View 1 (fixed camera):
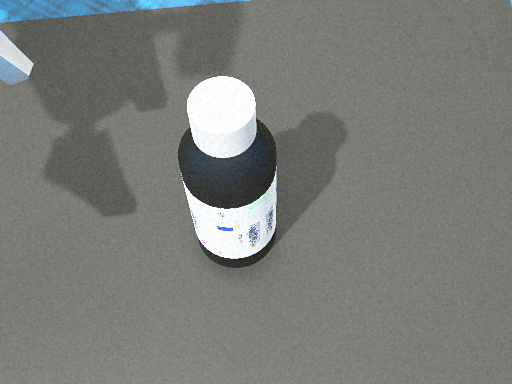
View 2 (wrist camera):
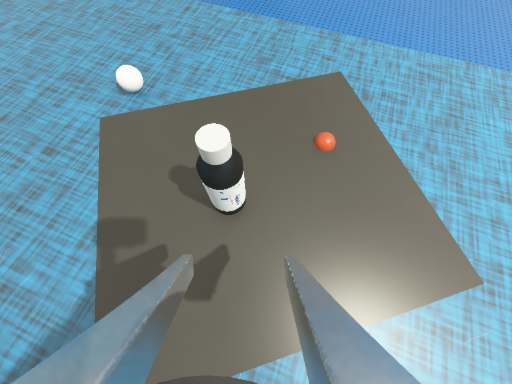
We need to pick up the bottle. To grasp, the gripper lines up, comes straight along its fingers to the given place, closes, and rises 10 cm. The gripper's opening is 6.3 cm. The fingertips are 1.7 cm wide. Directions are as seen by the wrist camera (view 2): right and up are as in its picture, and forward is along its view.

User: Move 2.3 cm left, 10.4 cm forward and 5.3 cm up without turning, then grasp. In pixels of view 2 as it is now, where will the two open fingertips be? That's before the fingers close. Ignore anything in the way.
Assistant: [200, 189] and [253, 190]

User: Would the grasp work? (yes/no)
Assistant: yes

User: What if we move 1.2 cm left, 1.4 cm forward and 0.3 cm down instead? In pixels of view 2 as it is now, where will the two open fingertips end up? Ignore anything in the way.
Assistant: [183, 262] and [266, 262]

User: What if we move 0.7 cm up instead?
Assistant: [193, 255] and [284, 255]

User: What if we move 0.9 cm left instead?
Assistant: [180, 265] and [271, 265]

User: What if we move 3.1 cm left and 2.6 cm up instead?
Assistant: [148, 227] and [240, 227]
